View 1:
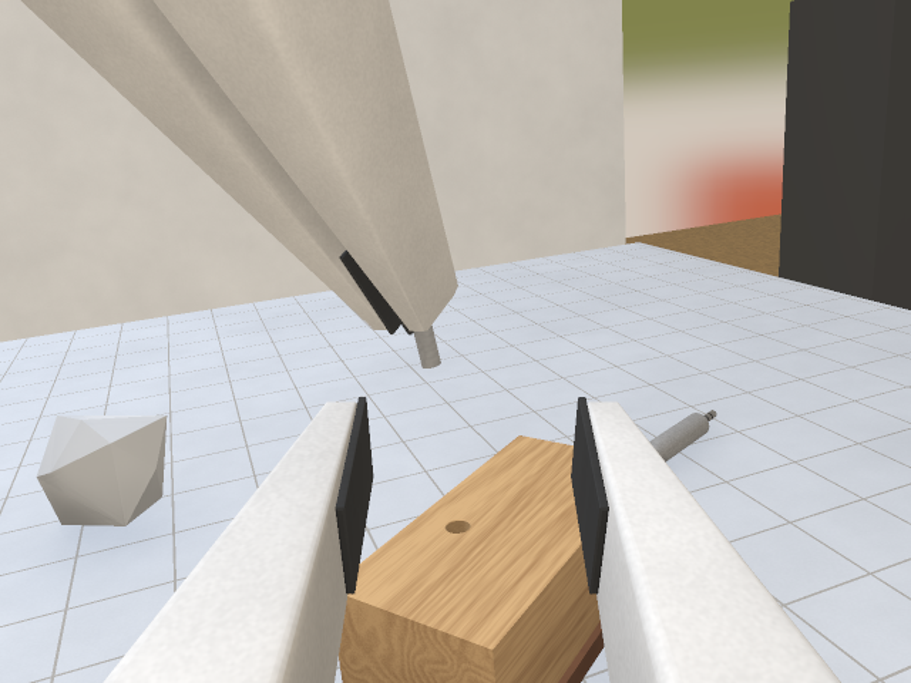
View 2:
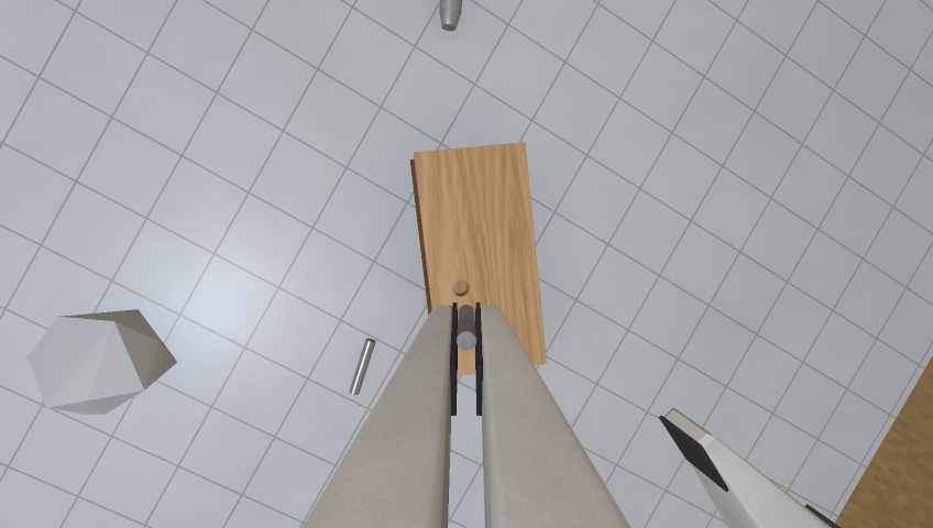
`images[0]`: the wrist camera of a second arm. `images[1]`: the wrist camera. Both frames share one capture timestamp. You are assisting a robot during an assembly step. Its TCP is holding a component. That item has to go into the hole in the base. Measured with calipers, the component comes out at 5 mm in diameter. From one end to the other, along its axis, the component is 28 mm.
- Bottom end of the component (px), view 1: (431, 365)
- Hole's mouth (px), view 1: (458, 526)
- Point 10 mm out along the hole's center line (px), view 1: (455, 493)
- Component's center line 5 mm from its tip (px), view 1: (427, 346)
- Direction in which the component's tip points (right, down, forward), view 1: [0.21, 0.94, 0.28]
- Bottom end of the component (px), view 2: (466, 312)
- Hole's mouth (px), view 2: (461, 288)
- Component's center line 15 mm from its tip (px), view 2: (466, 326)
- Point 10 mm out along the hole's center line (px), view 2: (463, 291)
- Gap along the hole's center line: 46.8 mm
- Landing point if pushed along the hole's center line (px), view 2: (454, 291)
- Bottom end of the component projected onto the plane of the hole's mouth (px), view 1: (446, 525)
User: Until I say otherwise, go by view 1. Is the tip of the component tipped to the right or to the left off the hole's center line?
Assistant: Right
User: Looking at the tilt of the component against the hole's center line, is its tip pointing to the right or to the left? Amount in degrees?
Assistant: 7.8° right
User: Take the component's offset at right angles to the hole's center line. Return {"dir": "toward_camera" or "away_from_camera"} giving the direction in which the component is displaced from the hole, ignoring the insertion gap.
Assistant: {"dir": "away_from_camera"}
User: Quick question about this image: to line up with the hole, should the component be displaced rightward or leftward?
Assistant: It should be displaced rightward.
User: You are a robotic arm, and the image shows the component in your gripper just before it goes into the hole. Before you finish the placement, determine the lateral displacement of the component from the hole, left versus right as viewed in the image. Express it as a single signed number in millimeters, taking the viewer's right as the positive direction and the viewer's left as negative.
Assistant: -3.0 mm
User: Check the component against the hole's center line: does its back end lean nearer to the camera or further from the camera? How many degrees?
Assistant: 0.9° further
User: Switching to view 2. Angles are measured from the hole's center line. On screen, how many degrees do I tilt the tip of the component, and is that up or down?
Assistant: 4.6°, down
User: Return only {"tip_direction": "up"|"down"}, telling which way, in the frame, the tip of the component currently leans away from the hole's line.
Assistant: {"tip_direction": "up"}
